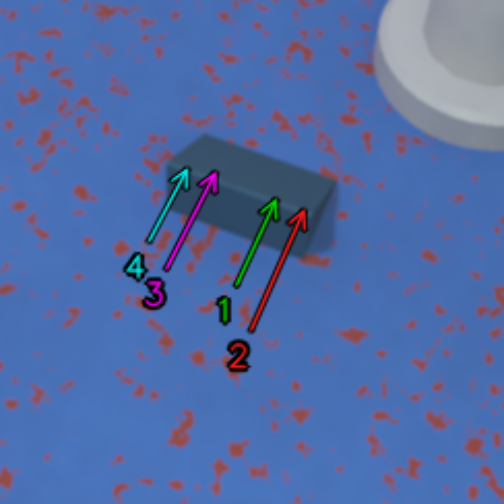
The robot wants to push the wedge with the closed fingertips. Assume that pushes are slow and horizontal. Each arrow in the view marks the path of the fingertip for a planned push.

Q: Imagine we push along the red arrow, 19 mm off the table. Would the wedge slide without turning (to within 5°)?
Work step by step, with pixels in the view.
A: The push goes from [251, 330] to [303, 211].
In the view, it goes mostly up.
The center of mass is at [248, 191]. Projected to the push's height, it's at [249, 179].
The push's line passes right of the center of mass.
Pushing up, right of the center of mass, turns it counterclockwise.
Answer: No
